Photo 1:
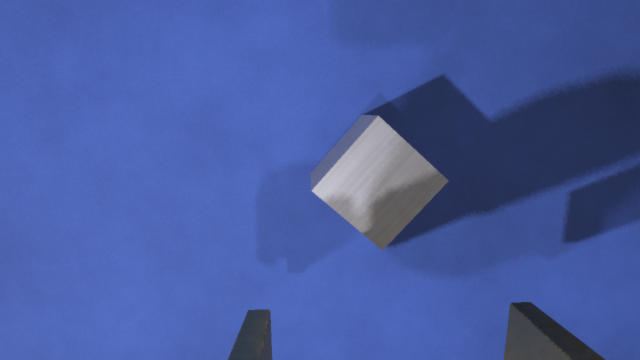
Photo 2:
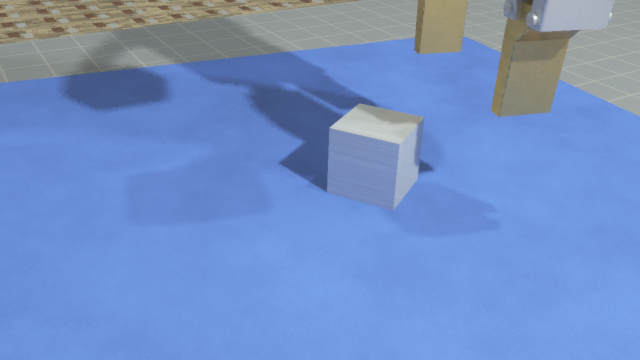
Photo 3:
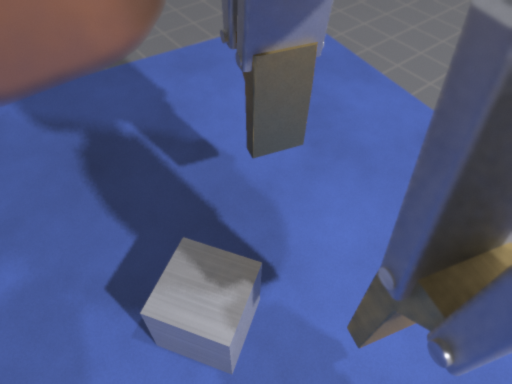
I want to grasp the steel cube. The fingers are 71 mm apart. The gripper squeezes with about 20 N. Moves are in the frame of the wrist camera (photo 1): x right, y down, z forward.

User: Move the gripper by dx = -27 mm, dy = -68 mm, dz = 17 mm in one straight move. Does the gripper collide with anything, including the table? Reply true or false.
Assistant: true
